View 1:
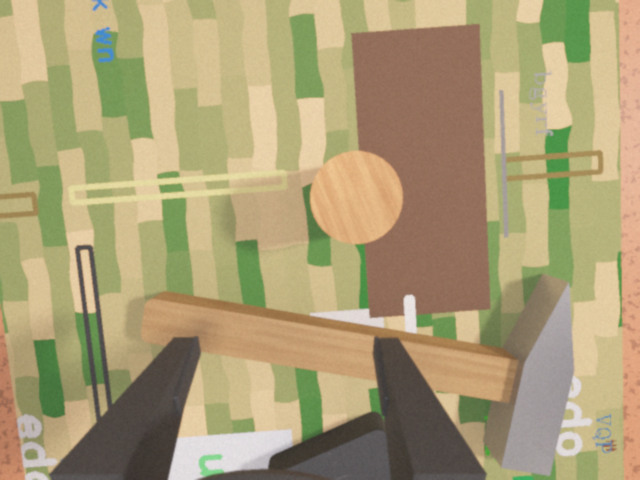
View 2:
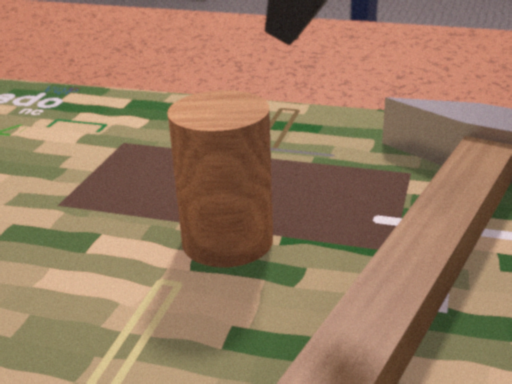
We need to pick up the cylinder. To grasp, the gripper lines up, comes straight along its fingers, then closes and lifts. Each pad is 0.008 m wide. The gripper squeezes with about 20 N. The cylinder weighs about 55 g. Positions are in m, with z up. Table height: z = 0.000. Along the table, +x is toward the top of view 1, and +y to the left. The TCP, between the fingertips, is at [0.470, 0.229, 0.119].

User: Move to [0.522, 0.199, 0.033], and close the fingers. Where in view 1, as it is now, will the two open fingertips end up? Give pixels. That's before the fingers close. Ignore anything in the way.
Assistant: [298, 193] and [411, 194]

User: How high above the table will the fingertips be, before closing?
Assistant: 0.033 m

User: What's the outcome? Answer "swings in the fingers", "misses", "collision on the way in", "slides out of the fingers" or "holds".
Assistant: holds

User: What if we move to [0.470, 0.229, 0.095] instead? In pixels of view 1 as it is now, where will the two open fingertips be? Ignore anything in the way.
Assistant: [215, 324] and [365, 324]

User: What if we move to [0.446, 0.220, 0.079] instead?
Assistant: [246, 367] and [381, 367]
